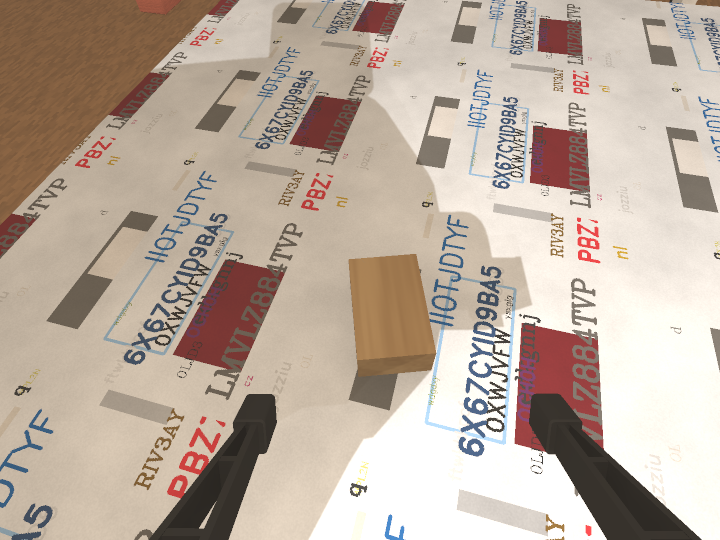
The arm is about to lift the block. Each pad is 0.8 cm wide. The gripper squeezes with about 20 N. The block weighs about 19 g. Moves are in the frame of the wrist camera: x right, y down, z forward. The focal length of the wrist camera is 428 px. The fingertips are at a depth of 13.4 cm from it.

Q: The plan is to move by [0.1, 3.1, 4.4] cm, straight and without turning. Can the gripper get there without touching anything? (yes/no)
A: no

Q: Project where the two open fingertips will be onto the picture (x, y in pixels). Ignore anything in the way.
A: [299, 448] and [490, 449]

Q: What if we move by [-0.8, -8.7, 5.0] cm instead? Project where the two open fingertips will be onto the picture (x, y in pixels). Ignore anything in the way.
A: [280, 171] and [464, 168]

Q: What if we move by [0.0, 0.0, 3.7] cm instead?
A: [294, 379] and [492, 379]

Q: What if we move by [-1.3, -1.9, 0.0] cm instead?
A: [234, 349] and [487, 348]

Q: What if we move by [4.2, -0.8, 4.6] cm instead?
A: [396, 354] and [586, 353]

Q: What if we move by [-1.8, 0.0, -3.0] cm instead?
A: [177, 449] and [503, 450]
